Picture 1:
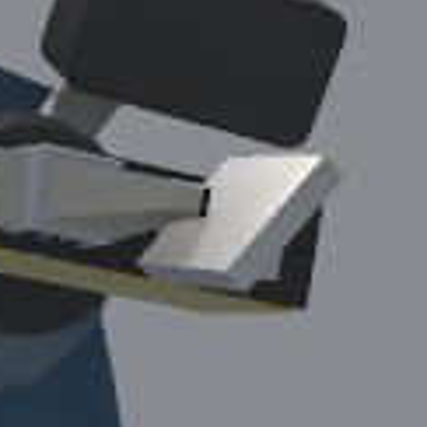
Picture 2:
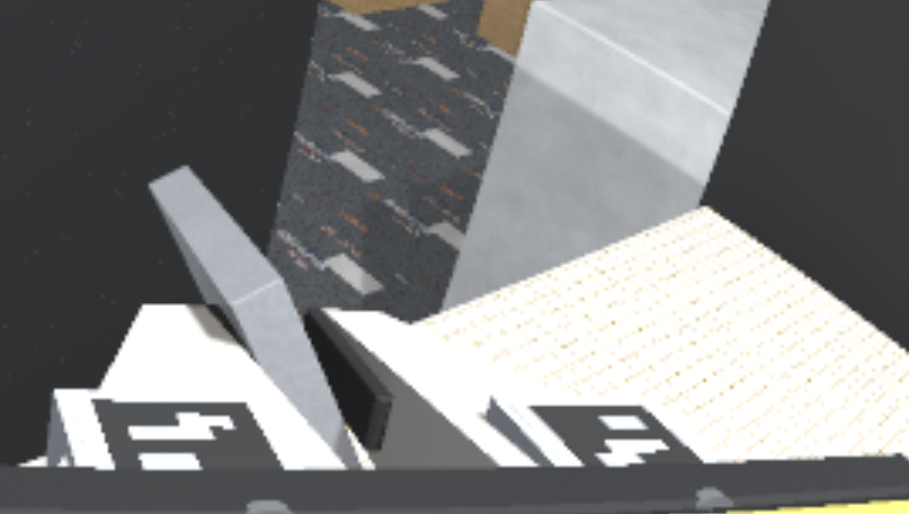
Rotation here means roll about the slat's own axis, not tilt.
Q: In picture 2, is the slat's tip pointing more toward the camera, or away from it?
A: Away
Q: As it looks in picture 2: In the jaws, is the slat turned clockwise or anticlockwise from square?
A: Anticlockwise
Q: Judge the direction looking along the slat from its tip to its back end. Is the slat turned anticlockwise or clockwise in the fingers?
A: Clockwise
